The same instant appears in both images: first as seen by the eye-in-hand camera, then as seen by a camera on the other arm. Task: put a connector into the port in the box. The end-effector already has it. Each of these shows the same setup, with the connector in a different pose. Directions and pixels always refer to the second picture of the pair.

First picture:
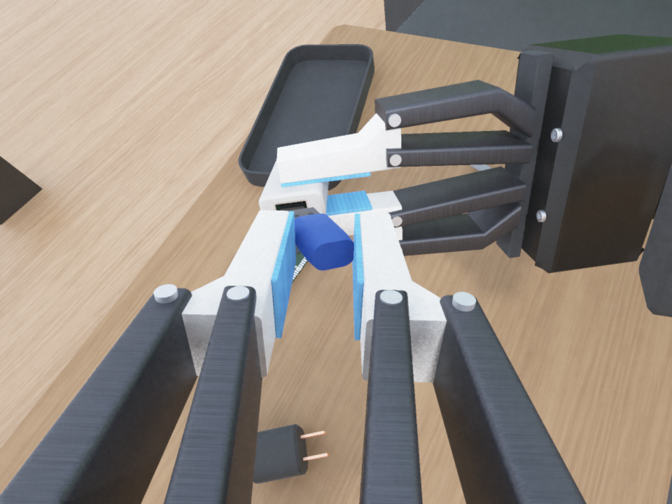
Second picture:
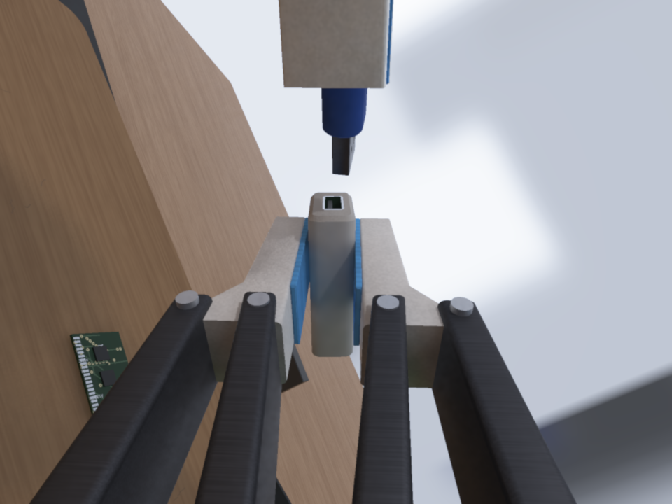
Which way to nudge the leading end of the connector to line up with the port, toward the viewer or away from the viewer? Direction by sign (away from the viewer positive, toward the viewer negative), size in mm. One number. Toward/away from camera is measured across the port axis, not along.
4.5
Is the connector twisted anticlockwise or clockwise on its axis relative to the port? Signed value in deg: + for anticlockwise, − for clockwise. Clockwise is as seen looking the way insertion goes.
-10
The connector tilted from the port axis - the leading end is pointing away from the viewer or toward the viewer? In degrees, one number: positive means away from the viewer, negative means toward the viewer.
25
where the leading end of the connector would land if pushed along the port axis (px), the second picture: (343, 207)

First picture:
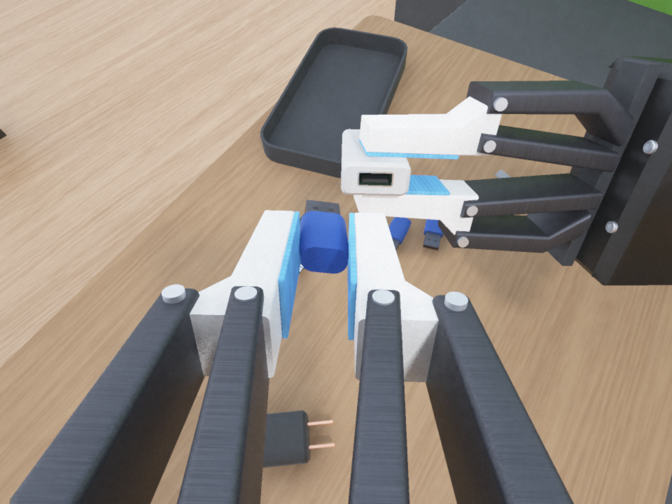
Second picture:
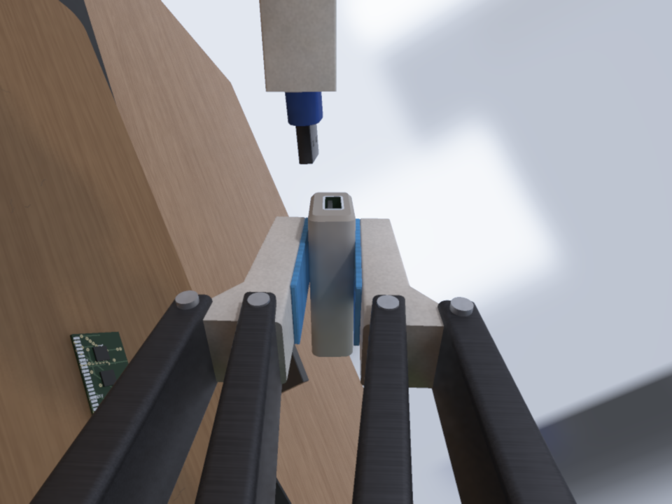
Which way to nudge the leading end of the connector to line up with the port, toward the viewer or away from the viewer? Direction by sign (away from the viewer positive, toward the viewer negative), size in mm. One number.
-19.5
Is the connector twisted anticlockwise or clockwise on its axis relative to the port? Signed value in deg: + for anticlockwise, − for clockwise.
-8
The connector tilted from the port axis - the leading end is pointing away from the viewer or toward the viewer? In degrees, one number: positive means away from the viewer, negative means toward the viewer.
4
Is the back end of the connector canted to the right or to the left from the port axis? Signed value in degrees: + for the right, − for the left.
-3
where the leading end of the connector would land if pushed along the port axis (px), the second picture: (310, 185)

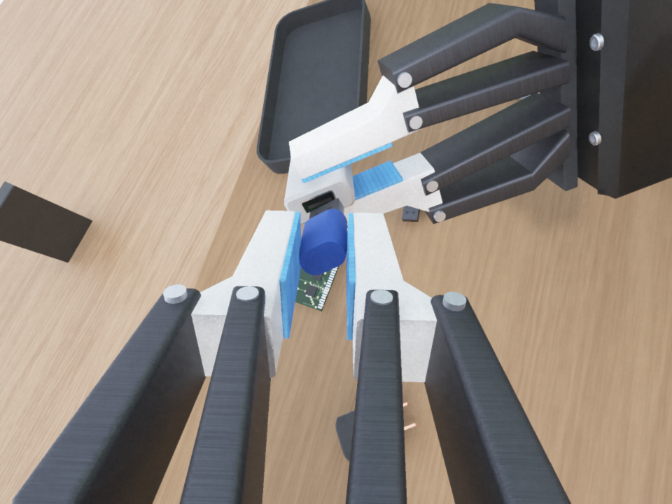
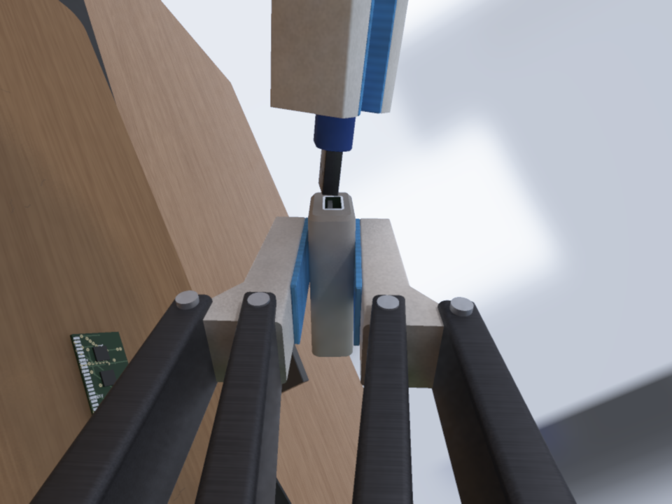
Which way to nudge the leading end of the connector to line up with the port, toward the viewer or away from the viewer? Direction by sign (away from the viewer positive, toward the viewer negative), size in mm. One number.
2.6
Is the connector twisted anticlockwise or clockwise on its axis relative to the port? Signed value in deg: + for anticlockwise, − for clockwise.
6
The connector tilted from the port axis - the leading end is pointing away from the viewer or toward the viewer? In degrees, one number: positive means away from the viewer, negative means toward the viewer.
0
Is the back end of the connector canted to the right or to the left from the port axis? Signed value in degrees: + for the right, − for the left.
6
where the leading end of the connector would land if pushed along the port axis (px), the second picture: (327, 205)

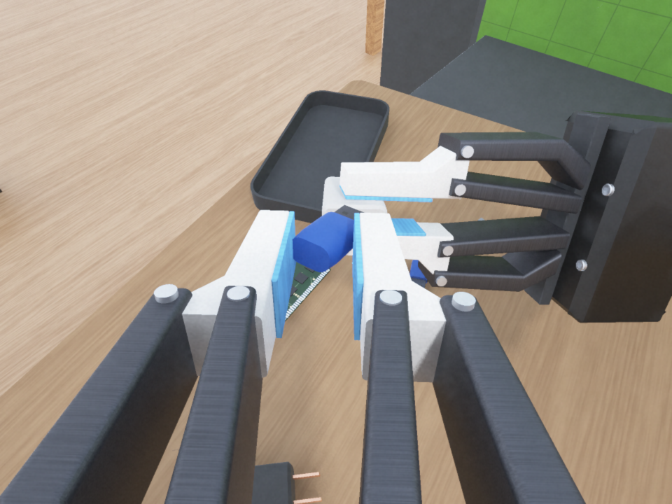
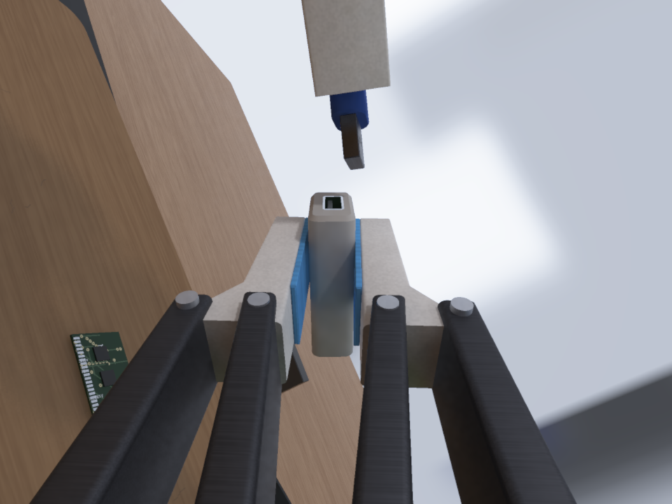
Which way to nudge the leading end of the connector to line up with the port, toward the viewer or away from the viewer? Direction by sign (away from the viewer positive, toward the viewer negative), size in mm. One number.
0.4
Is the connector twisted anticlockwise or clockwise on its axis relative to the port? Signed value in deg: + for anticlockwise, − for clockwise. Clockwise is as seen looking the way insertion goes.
-10
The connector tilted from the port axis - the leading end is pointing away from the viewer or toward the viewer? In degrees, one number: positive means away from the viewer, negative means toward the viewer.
-28
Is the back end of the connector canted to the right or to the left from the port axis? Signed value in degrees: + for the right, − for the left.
-6
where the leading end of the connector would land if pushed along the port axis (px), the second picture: (354, 203)

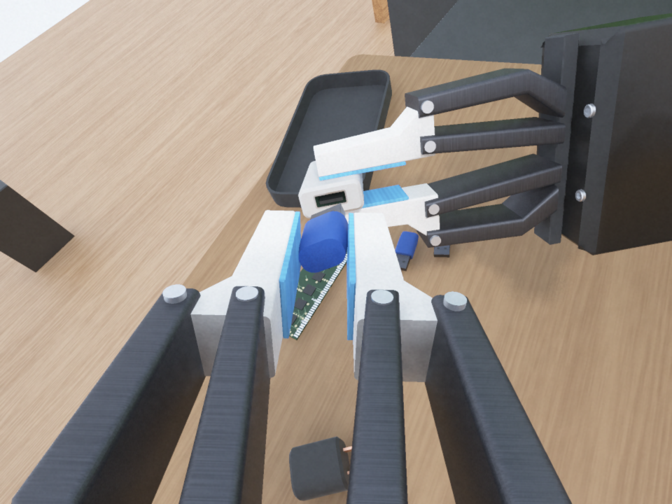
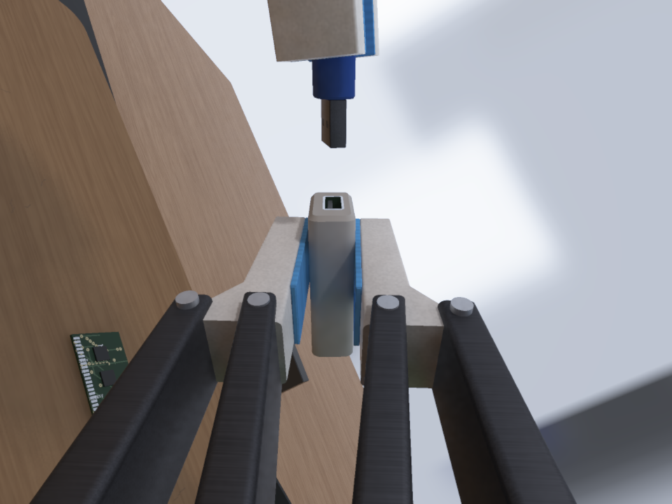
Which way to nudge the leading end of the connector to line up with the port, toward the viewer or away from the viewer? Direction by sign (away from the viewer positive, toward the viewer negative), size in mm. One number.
0.0
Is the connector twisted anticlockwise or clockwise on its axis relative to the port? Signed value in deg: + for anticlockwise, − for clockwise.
12
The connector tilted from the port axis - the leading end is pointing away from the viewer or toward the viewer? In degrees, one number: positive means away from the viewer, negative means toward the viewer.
0
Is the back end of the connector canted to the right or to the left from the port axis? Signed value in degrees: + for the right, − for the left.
0
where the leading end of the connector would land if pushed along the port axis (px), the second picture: (333, 202)

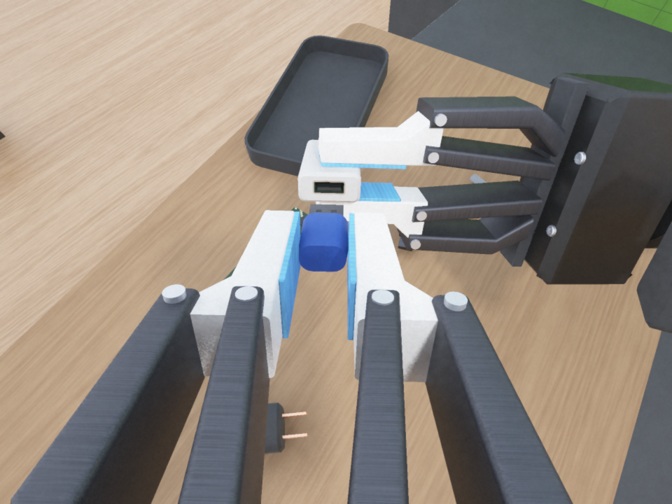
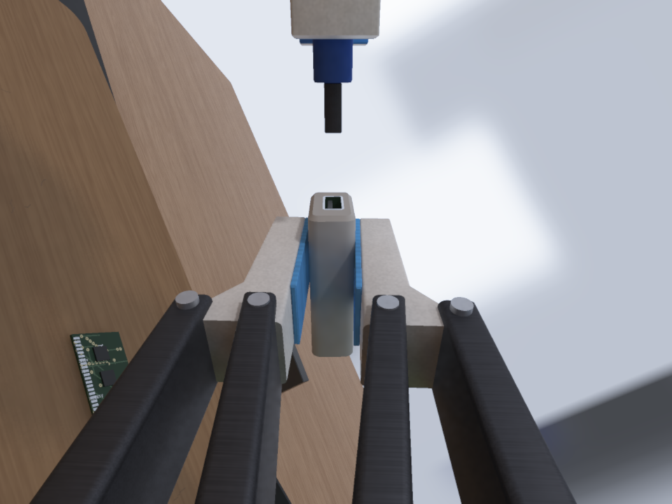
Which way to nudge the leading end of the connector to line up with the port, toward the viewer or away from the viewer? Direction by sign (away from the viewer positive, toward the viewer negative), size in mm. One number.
0.0
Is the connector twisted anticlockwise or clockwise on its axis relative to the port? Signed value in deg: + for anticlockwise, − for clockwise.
0
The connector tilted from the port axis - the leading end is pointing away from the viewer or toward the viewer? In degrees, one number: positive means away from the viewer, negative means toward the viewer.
0
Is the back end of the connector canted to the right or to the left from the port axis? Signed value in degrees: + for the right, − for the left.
0
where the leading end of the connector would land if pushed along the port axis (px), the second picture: (333, 202)
